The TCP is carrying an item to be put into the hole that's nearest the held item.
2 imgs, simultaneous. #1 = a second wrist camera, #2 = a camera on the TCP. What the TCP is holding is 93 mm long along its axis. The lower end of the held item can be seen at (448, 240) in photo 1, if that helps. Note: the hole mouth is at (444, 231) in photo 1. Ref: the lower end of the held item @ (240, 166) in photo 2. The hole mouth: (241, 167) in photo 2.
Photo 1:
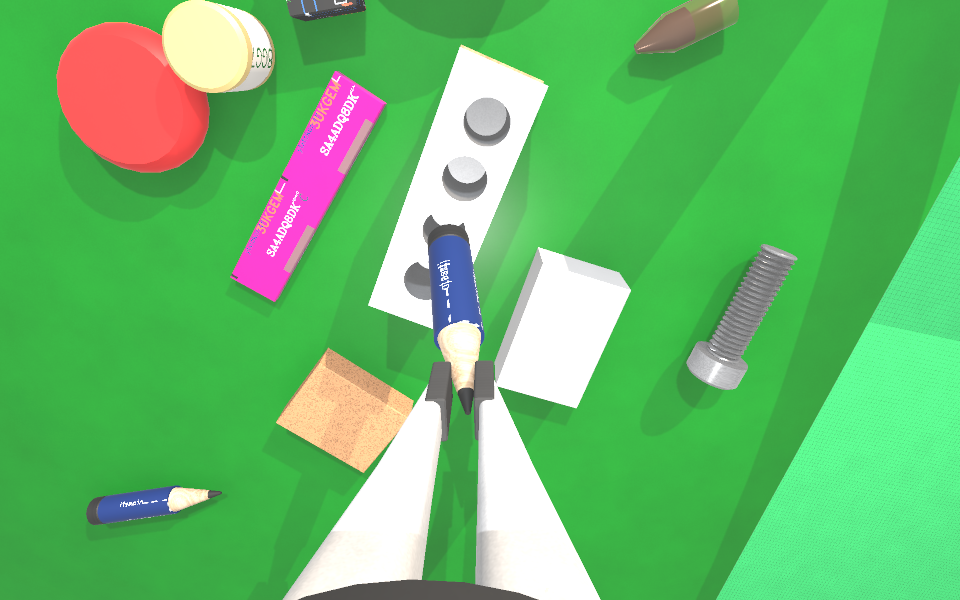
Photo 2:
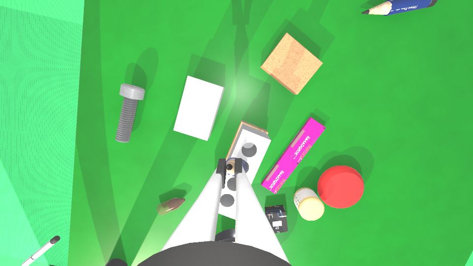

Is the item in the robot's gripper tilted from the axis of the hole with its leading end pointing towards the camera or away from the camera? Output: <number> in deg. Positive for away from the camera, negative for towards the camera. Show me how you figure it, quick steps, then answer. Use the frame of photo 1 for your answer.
Leading end at (448, 240)
50 mm back along its center line: (457, 319)
If it were straight, that would be at (439, 280)
The difference has a component of 37.8 px away from the camera
At about 2.49 px/mm, that's 37.8 / 2.49 = 15.2 mm
Its rear end leans asin(15.2 / 50) = 18° that way, so its leading end points towards the camera
Answer: -18

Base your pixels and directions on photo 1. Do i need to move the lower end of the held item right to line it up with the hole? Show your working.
Leading end at (448, 240), hole at (444, 231)
Gap along the axis ≈ 3.1 mm
Pushed straight in, it lands at (448, 238)
Its miss has a component of 5.7 px right
Scale that way ≈ 2.23 px/mm
Offset = 5.7 / 2.23 = 2.6 mm
Answer: No

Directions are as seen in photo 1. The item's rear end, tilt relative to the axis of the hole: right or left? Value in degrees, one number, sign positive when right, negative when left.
+11

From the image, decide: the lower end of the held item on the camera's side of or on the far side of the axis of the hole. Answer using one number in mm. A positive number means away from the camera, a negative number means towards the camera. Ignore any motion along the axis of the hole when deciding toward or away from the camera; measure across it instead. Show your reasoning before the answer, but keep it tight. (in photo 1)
Photo 1: leading end at (448, 240), hole at (444, 231)
Photo 2: leading end at (240, 166), hole at (241, 167)
Let g be the gap along the axis, d the offset away from photo 1's camera, and s the offset to the right in photo 1
s ≈ 2.6 mm
In photo 1 it looks 3.1 mm out along the axis: 0.28 g + 0.96 d - 0.02 s = 3.1
In photo 2 it looks -1.6 mm out along the axis: 0.36 g - 0.9 d - 0.25 s = -1.6
Solving: g = 3.2 mm, d = 2.3 mm
Answer: +2.3
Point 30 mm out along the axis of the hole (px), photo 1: (439, 252)
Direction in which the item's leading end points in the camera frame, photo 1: [-0.11, -0.67, 0.73]
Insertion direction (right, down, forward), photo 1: [0.01, -0.38, 0.92]
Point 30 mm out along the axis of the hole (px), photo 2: (241, 176)
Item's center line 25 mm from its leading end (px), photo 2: (237, 166)
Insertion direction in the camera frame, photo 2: [0.01, -0.20, 0.98]
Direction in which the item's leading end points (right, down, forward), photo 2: [0.13, 0.15, 0.98]
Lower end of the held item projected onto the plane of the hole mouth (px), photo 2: (240, 165)
